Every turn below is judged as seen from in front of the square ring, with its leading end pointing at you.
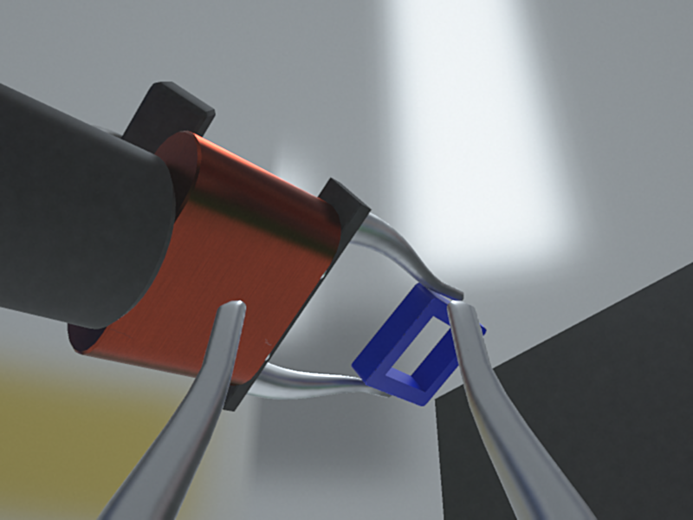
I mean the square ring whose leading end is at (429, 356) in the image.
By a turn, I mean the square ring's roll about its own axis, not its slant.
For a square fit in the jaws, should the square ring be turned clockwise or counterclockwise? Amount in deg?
5 degrees counterclockwise
